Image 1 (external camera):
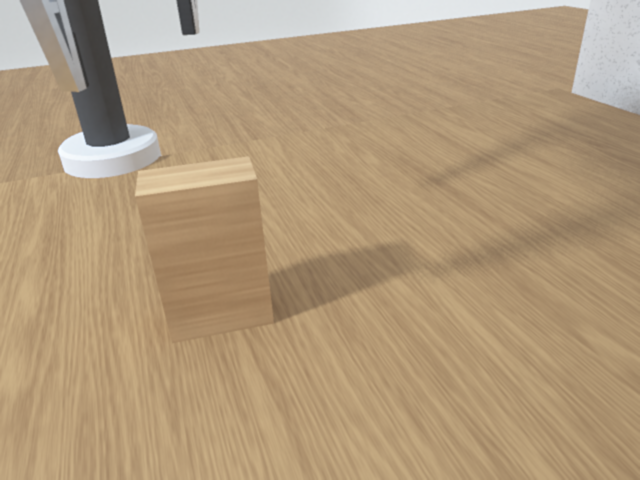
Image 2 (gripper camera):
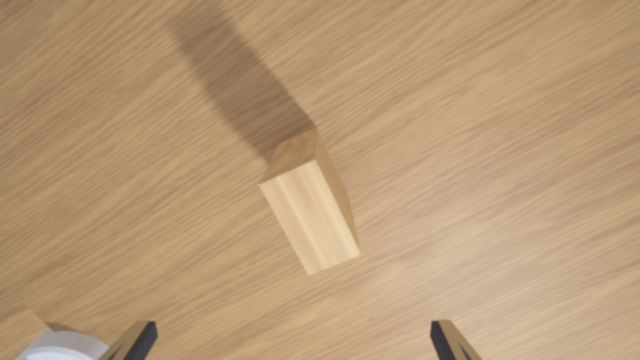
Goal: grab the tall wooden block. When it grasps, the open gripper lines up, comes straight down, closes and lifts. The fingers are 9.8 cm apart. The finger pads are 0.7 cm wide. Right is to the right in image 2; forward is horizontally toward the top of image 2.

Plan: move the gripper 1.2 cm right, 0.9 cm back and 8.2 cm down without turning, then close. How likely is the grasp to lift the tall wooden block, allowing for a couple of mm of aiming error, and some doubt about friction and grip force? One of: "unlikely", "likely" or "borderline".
unlikely

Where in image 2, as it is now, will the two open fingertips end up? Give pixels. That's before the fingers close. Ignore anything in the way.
[241, 240] and [407, 239]

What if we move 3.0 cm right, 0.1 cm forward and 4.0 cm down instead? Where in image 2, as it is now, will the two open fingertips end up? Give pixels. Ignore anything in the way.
[260, 264] and [470, 263]
